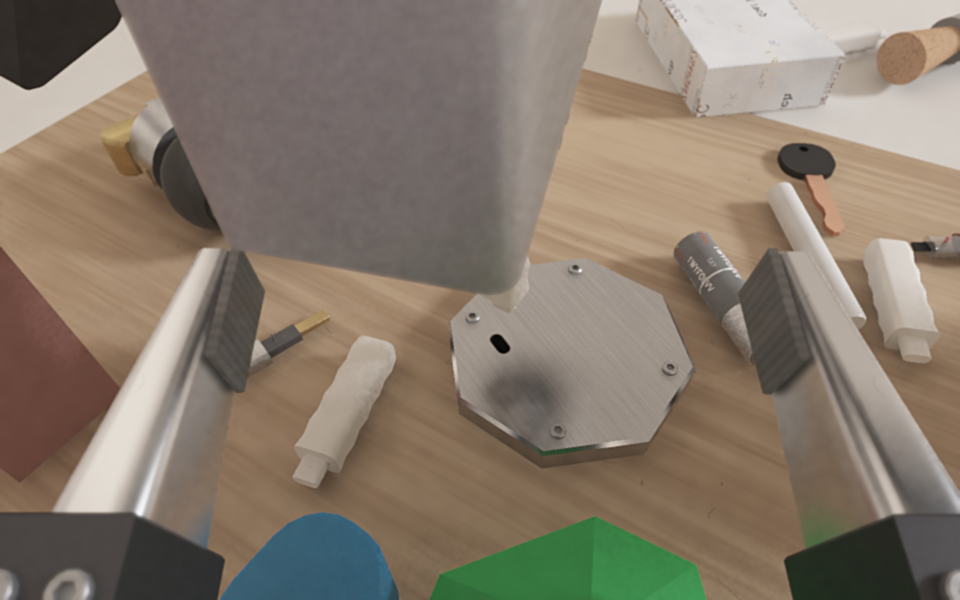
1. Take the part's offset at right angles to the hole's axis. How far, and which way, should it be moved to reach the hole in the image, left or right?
1.0 mm left

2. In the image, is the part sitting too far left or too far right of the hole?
Right

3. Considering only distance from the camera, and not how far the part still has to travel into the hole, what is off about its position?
It is too close to the camera

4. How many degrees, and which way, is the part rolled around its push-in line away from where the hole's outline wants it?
26° counterclockwise.

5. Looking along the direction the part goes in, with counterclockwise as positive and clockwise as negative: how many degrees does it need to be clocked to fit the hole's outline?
-26°

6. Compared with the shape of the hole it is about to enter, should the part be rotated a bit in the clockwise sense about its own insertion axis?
Yes

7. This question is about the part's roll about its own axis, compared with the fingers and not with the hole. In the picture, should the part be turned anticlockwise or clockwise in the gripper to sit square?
anticlockwise
